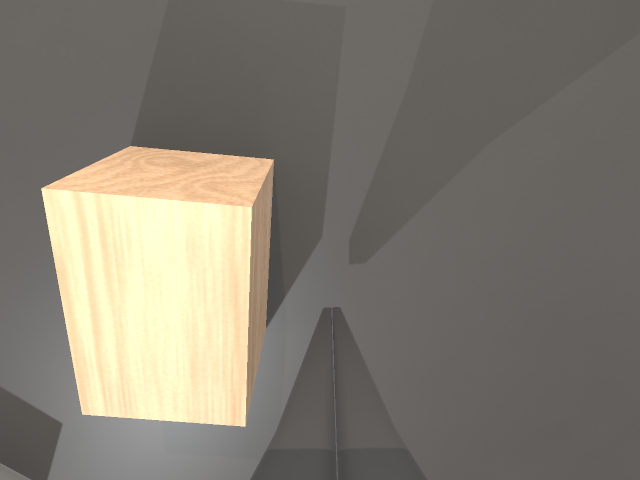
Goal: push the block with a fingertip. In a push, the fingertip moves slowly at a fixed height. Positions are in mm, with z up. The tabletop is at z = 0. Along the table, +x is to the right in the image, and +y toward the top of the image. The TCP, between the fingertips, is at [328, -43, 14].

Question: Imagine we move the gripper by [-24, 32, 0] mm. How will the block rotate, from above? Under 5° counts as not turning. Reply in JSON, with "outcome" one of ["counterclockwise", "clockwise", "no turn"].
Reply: {"outcome": "counterclockwise"}
